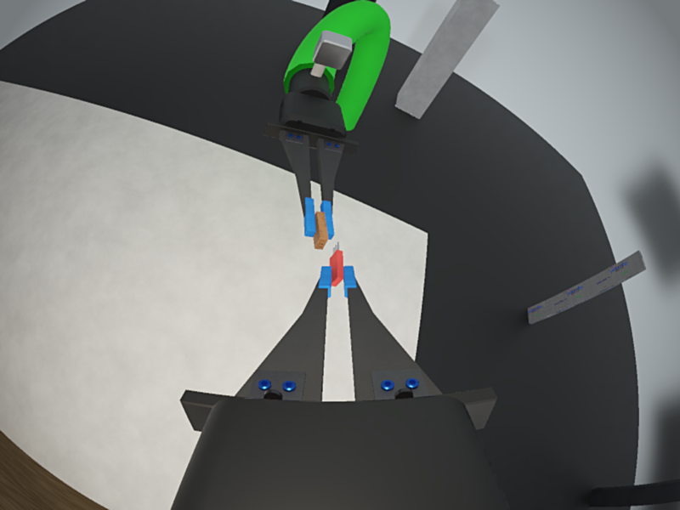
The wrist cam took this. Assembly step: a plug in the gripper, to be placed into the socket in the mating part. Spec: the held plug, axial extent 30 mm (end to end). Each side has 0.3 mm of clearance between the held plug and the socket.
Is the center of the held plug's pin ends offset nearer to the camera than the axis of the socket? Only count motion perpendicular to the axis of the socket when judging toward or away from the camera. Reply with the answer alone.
no
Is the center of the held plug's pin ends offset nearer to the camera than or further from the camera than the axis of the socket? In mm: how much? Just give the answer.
3.1 mm further
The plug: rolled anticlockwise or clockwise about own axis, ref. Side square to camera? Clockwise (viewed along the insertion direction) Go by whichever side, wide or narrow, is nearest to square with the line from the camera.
clockwise
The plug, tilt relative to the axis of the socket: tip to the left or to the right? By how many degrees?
7 deg right
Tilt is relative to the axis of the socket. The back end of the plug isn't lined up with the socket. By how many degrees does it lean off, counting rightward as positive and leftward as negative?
-7°
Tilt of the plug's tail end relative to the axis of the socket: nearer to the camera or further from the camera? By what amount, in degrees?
3 deg nearer
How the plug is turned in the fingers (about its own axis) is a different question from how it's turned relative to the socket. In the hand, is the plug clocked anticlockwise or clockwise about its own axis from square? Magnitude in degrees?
Unclear from this view: probably between 46 deg clockwise and 11 deg clockwise. I'd look again from closer, or from another side.
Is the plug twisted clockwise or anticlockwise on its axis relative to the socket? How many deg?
Can't tell exactly from this view: probably between 13 deg clockwise and 22 deg anticlockwise. A closer look or another angle would help.
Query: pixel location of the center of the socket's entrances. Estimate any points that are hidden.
(321, 244)
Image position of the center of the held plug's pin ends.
(335, 245)
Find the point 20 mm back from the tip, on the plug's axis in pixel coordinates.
(336, 269)
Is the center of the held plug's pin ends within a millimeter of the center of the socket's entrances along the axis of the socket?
yes
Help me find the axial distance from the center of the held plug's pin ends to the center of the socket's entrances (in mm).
0.2
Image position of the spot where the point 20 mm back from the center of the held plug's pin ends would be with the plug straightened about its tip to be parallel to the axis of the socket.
(340, 269)
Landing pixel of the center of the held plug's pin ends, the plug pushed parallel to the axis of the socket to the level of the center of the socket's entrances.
(335, 244)
